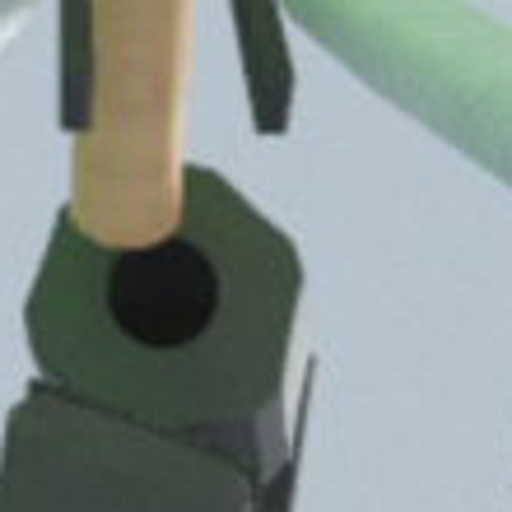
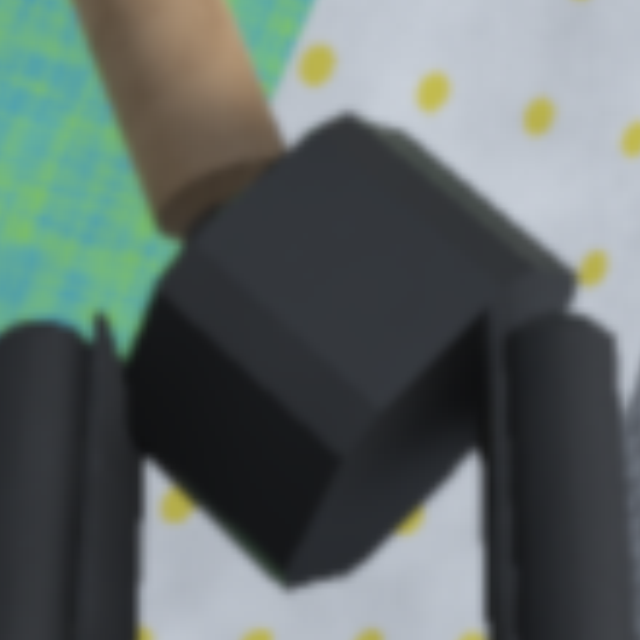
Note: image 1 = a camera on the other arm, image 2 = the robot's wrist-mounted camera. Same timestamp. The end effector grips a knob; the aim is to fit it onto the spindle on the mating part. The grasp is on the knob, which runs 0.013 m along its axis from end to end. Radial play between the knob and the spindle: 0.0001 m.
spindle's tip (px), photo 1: (123, 222)
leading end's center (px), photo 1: (162, 290)
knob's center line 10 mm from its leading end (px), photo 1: (174, 347)
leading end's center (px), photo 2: (258, 270)
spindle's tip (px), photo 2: (234, 220)
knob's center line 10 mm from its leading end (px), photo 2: (390, 388)
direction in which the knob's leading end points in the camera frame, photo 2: [-0.73, -0.59, 0.36]
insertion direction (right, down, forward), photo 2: [-0.37, -0.80, 0.47]
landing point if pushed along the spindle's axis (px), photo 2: (227, 193)
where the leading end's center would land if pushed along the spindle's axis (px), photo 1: (165, 236)

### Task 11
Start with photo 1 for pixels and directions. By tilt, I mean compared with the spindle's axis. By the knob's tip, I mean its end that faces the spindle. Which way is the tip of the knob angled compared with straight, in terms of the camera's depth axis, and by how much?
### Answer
Toward the camera, 23.8°

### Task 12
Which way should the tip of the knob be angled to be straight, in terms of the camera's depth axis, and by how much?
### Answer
Away from the camera, 23.8°

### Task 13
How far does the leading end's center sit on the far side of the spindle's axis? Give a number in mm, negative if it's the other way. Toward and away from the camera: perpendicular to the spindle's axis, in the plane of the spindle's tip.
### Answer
-1
